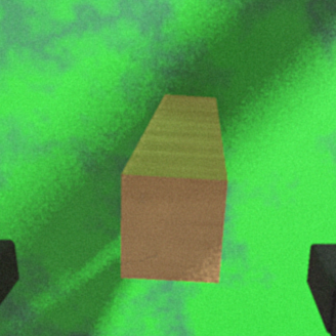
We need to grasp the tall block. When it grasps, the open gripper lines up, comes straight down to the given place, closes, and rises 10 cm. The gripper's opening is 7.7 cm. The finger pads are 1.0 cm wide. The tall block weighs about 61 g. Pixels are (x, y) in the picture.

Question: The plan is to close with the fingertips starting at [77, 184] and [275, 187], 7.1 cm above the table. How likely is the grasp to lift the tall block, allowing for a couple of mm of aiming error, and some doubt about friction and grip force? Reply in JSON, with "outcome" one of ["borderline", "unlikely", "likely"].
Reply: {"outcome": "likely"}
